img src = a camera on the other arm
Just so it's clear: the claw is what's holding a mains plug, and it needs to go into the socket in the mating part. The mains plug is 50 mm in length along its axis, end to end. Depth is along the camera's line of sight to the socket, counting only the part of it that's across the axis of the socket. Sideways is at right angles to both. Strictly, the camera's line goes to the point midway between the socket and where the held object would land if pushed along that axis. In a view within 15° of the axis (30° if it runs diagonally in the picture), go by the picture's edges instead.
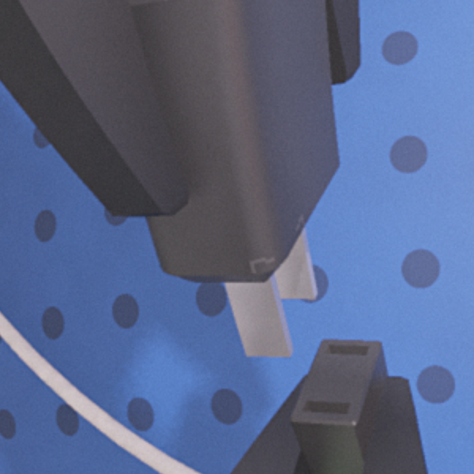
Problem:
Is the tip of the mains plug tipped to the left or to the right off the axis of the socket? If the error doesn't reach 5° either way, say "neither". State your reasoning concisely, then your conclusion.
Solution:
Tip at (283, 324)
30 mm back along its center line: (240, 117)
If it were straight, that would be at (233, 119)
The difference has a component of 7.8 px to the right
At about 8.52 px/mm, that's 7.8 / 8.52 = 0.9 mm
Its back end leans asin(0.9 / 30) = 2° that way, so its tip points to the left
Final answer: neither

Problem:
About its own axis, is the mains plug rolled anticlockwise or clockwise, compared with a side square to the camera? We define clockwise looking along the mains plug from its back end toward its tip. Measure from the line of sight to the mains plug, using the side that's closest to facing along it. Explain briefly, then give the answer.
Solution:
Across its tip, its midline runs from (263, 324) to (305, 325)
Square to the camera, that would run from (262, 330) to (305, 319)
So it's rolled about 26° clockwise
Final answer: Clockwise

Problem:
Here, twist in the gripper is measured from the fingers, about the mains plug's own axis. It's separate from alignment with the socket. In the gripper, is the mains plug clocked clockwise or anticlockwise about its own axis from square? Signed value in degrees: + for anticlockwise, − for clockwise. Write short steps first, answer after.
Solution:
Across its tip, its midline runs from (263, 324) to (305, 325)
Square in the fingers, that would run from (265, 320) to (302, 329)
So it's rolled about 16° anticlockwise
Final answer: +16
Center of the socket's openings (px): (337, 377)
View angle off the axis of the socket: 49°
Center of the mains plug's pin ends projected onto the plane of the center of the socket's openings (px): (304, 392)
